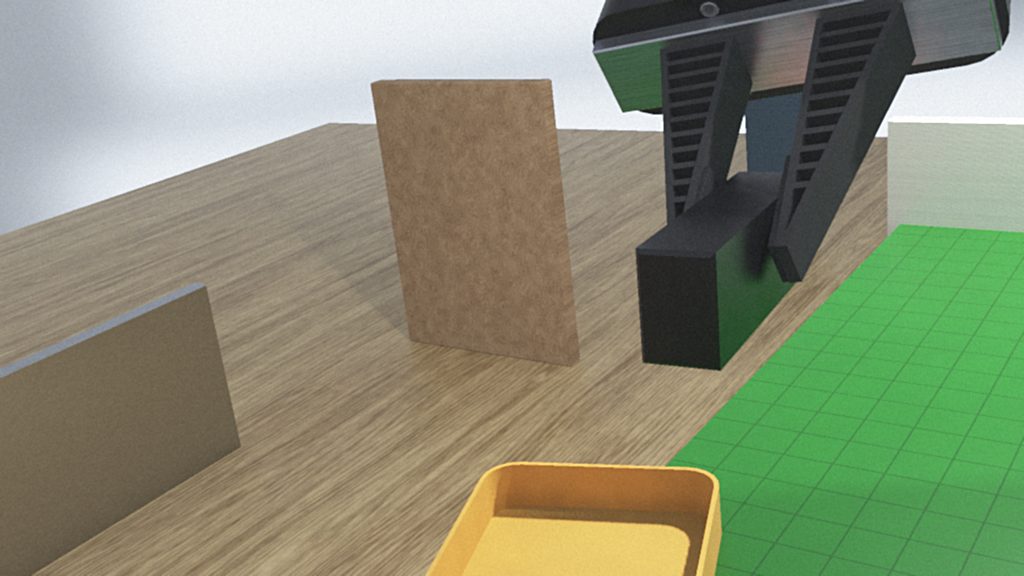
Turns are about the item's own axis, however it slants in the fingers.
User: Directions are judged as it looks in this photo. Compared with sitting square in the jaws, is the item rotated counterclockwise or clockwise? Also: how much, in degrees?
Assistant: Clockwise, 8 degrees
